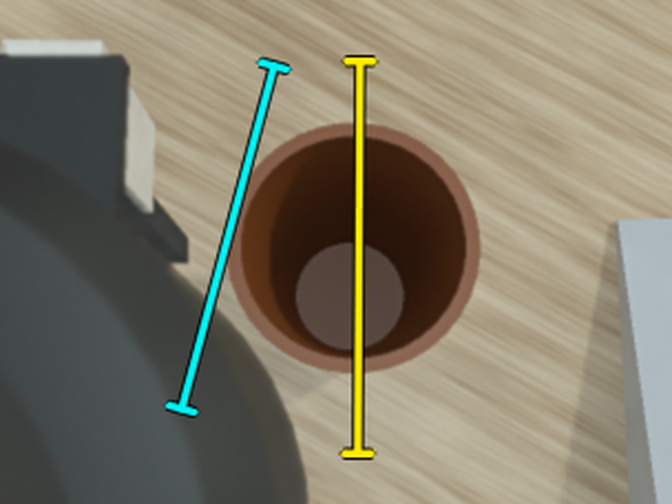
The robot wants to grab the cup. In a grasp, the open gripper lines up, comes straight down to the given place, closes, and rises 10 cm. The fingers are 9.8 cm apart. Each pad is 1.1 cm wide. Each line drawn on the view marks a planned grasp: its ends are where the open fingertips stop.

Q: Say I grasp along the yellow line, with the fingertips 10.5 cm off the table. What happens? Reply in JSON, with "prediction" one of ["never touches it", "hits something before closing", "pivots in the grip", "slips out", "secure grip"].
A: {"prediction": "secure grip"}
